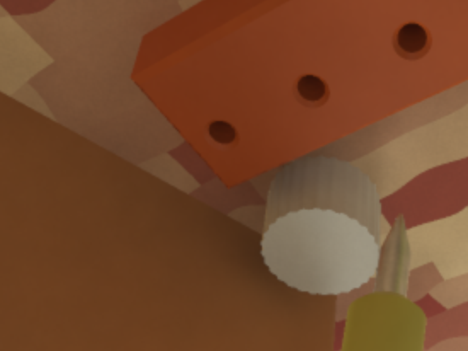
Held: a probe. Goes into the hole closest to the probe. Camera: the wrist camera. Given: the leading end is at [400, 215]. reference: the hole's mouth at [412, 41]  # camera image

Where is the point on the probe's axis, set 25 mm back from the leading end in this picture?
[384, 334]
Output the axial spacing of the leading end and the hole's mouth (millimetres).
44.5 mm
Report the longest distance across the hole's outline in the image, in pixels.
30 px
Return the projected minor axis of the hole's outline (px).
29 px
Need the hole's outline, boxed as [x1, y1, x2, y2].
[397, 26, 427, 55]
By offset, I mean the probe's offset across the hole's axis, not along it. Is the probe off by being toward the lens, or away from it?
Away from the lens, 4.9 mm.
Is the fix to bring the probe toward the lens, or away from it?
Toward the lens, 4.9 mm.
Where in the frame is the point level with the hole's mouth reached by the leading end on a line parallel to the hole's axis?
[401, 64]
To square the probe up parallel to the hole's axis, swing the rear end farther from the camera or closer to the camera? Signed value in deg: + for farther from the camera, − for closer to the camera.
-7
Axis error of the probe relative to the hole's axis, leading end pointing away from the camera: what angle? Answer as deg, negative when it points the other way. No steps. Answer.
-7
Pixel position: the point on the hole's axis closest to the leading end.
[413, 192]
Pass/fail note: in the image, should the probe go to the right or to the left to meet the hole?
To the right
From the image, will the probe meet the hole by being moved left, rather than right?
No
